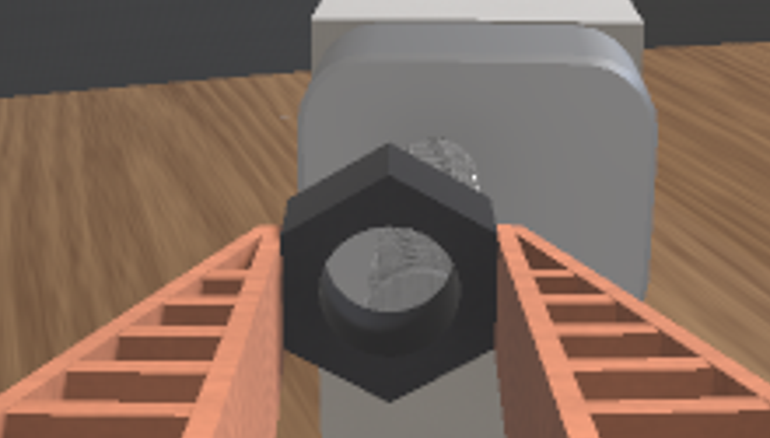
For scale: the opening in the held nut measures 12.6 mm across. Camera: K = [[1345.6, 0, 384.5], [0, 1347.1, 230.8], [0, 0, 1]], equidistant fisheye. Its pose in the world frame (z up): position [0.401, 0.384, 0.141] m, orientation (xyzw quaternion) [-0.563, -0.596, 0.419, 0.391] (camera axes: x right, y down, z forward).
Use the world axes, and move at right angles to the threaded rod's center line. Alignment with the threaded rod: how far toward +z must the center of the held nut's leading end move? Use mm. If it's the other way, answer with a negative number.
-8.7
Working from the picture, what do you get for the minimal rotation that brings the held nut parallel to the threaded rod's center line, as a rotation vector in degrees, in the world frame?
[0, 0, -3]
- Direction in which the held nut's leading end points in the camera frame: [0.00, -0.35, 0.94]
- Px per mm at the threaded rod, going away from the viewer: 9.1
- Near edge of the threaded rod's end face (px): [428, 270]
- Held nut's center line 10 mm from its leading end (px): [389, 292]
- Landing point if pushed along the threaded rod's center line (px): [391, 241]
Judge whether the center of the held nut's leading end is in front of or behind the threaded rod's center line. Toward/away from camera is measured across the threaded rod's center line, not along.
In front
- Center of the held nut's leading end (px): [389, 251]
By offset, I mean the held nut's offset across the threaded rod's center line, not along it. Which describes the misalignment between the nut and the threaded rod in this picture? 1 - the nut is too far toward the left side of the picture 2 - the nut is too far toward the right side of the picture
1
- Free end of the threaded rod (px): [421, 323]
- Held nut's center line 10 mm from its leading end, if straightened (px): [382, 291]
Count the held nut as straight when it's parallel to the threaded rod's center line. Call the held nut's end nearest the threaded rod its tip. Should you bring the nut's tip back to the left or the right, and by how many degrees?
The right, 3°
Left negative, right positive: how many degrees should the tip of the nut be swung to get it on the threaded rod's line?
3°
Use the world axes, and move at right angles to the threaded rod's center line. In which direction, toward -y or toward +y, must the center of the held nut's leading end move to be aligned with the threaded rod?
+y
